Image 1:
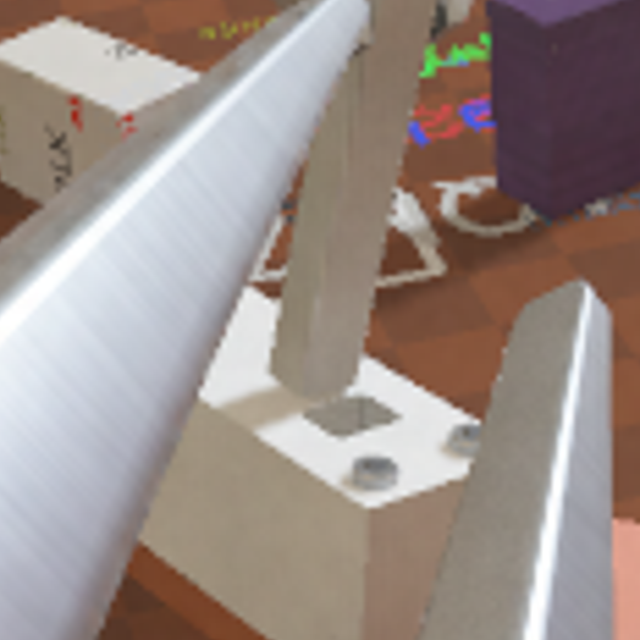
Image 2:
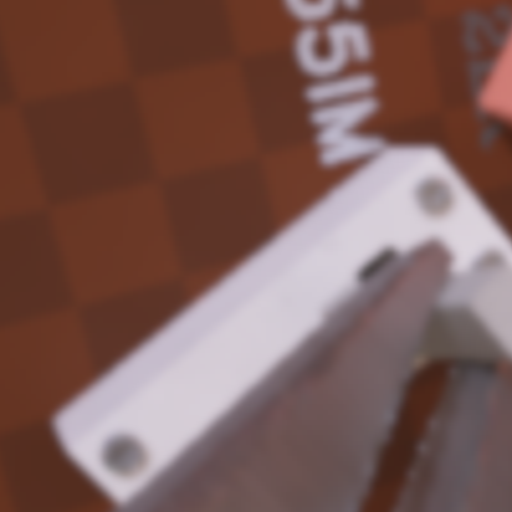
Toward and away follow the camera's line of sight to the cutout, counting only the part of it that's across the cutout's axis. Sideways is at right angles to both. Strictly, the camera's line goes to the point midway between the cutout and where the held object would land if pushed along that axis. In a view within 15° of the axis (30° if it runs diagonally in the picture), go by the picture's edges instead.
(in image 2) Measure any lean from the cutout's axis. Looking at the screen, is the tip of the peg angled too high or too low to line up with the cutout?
Too low
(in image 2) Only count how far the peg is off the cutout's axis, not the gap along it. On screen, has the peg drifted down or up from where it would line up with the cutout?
Down
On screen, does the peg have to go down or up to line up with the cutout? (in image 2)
Up
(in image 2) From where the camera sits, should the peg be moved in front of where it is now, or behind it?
behind
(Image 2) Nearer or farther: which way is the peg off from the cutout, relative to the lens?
Nearer
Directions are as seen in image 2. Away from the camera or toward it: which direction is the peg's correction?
Away from the camera.
